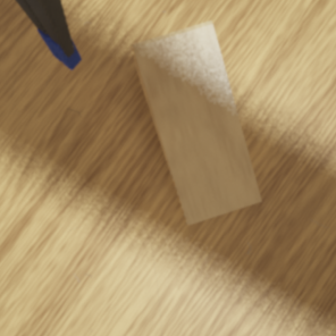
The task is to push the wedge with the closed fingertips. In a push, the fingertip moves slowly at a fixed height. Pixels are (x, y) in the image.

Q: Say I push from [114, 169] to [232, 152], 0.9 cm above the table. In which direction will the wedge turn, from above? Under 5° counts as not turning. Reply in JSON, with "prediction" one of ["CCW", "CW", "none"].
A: {"prediction": "CCW"}
